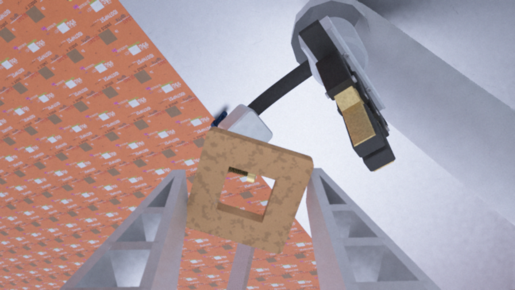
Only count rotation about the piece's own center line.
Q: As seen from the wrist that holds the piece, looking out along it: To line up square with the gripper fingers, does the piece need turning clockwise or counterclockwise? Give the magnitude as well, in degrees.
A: counterclockwise, 17 degrees
